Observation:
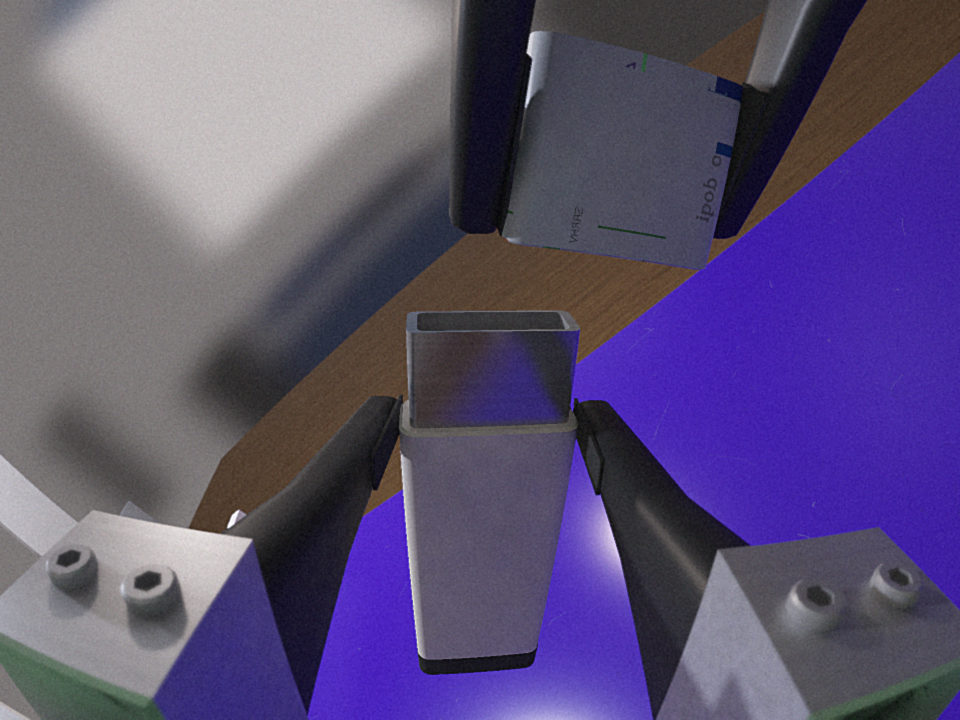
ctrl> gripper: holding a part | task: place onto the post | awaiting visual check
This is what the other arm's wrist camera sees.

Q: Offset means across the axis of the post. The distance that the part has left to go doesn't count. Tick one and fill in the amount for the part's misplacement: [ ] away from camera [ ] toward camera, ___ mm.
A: Toward camera, 2 mm
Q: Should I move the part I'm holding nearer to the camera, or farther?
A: I should move it farther.
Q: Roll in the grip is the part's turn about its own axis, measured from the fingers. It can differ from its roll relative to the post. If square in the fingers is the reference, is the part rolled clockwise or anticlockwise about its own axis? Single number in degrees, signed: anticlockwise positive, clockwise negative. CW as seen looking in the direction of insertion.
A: -4.9
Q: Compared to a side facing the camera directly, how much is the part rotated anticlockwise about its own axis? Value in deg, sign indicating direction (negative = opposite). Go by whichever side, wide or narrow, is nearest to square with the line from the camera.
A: 21.7
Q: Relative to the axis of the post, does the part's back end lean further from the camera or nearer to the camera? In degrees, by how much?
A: 1.2 deg further
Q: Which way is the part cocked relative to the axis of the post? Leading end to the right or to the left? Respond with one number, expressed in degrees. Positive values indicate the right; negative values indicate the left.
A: -5.5
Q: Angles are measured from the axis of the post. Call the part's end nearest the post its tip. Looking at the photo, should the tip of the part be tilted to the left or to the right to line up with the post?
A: To the right.
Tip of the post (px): (492, 320)
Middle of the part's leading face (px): (603, 246)
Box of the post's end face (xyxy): [405, 310, 582, 332]
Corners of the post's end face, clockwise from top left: (407, 311), (567, 310), (582, 330), (405, 332)
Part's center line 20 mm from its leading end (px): (625, 123)
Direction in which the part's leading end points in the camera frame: [-0.13, 0.89, 0.43]
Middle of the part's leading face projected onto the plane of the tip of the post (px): (592, 334)
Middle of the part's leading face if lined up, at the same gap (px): (496, 234)
